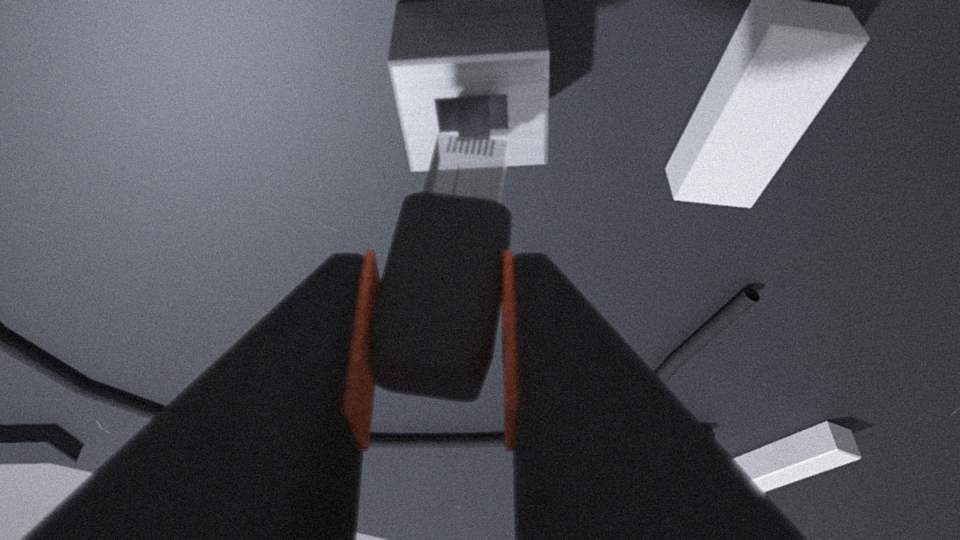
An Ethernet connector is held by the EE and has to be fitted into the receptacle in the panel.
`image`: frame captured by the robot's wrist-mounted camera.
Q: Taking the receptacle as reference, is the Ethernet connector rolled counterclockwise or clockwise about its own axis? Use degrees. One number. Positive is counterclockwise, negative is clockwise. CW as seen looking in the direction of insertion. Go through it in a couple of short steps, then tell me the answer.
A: Across its tip, its midline runs from (439, 146) to (507, 153)
Matched to the receptacle, that would run from (439, 148) to (507, 151)
So it's rolled about 4° clockwise
Answer: -4
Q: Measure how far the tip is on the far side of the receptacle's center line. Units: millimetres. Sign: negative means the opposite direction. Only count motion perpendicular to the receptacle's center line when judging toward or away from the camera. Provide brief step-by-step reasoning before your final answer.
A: Tip at (473, 150), receptacle at (472, 113)
Gap along the axis ≈ 6.7 mm
Pushed straight in, it lands at (473, 124)
Its miss has a component of 10.9 px away from the camera
Scale that way ≈ 4.66 px/mm
Offset = 10.9 / 4.66 = 2.3 mm
Answer: 2.3
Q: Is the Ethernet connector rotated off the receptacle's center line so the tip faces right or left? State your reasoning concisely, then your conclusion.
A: Tip at (473, 150)
30 mm back along its center line: (440, 303)
If it were straight, that would be at (472, 294)
The difference has a component of 32.3 px left
At about 7.12 px/mm, that's 32.3 / 7.12 = 4.5 mm
Its tail end leans asin(4.5 / 30) = 9° that way, so its tip points right
Answer: right
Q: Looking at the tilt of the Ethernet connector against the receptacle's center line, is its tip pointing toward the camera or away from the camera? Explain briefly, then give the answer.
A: If it were straight, the Ethernet connector would be seen about 41° from end-on
It's seen about 47° from end-on
Its tail end leans 47 - 41 = 6° away from the camera, so its tip points toward the camera
Answer: toward
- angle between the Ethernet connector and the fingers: 10°
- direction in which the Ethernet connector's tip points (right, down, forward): [0.15, -0.83, 0.53]
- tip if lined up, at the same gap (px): (472, 139)
